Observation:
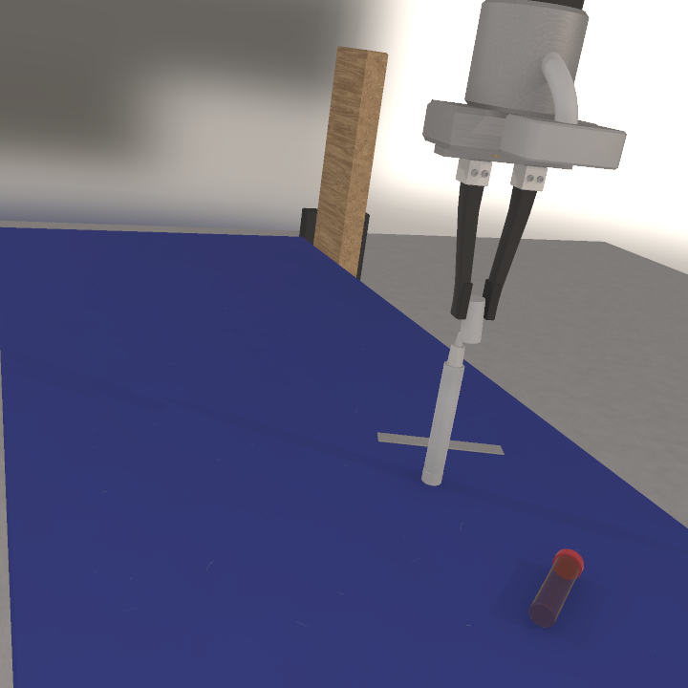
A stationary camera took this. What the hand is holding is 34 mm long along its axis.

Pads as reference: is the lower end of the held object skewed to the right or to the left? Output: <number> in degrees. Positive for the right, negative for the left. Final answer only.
6
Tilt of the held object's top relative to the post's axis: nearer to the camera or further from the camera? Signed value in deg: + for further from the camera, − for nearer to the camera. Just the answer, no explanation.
-3
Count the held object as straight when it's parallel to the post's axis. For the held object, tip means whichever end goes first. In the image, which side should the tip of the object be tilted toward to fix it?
Left
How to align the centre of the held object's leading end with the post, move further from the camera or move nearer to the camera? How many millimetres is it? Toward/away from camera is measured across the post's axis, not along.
Unclear from this view: somewhere between 8.0 mm further and 19.0 mm further. I'd look again from closer, or from another side.
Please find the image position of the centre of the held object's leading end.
x=470, y=339
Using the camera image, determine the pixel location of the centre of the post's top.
x=461, y=332
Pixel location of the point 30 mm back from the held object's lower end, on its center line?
x=474, y=303
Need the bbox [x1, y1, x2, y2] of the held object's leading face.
[459, 335, 480, 344]
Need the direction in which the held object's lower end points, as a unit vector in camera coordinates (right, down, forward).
[-0.04, 0.92, 0.38]
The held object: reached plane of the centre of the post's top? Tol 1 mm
yes
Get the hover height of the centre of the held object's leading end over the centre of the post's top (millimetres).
0.9 mm
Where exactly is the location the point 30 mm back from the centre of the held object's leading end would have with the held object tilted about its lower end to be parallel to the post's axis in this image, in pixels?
x=477, y=303
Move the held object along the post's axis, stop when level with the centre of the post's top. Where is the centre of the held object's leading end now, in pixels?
x=469, y=341
